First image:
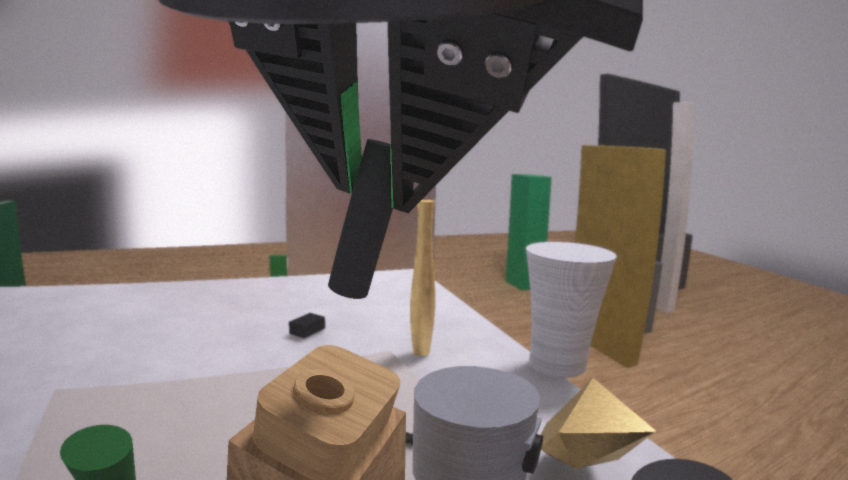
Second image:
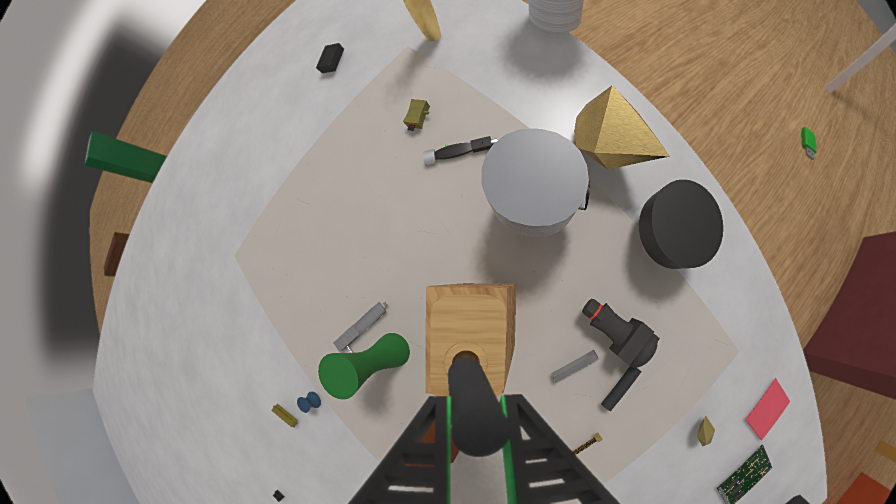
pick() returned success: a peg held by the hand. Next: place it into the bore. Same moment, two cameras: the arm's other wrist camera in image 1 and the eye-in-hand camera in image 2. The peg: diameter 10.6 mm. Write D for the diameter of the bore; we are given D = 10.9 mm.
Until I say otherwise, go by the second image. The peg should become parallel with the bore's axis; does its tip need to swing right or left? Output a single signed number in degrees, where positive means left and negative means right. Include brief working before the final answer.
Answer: Tip at (465, 374)
30 mm back along its center line: (476, 416)
If it were straight, that would be at (473, 418)
The difference has a component of 3.2 px right
At about 4.93 px/mm, that's 3.2 / 4.93 = 0.6 mm
Its rear end leans asin(0.6 / 30) = 1° that way, so its tip points left
=> -1

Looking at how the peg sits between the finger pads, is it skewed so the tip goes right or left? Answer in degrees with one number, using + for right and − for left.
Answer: -1

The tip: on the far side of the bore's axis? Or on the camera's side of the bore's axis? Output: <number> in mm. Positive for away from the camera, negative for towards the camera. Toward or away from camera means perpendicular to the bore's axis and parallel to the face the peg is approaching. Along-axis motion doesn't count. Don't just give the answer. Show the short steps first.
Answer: The second image: tip at (465, 374), bore at (465, 363)
The first image: tip at (347, 289), bore at (325, 386)
Let g be the gap along the axis, d the offset away from the second image's camera, and s the offset to the right in the second image
s ≈ -0.8 mm
In the second image it looks 3.2 mm out along the axis: 0.28 g + 0.96 d + 0.01 s = 3.2
In the first image it looks 25.6 mm out along the axis: 0.81 g - 0.58 d - 0.1 s = 25.6
Solving: g = 28.0 mm, d = -4.8 mm
=> -4.8

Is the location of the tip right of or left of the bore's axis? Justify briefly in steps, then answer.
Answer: Tip at (465, 374), bore at (465, 363)
Gap along the axis ≈ 28.1 mm
Pushed straight in, it lands at (461, 352)
Its miss has a component of 2.2 px left
Scale that way ≈ 2.62 px/mm
Offset = 2.2 / 2.62 = 0.8 mm
=> left
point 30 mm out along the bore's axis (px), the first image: (347, 289)
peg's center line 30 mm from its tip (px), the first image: (379, 176)
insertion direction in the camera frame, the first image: [-0.27, 0.92, 0.27]
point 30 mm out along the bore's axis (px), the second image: (471, 391)
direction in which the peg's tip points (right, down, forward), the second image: [-0.02, 0.10, 0.99]
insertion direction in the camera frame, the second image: [-0.01, 0.08, 1.00]
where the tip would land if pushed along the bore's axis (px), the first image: (327, 376)
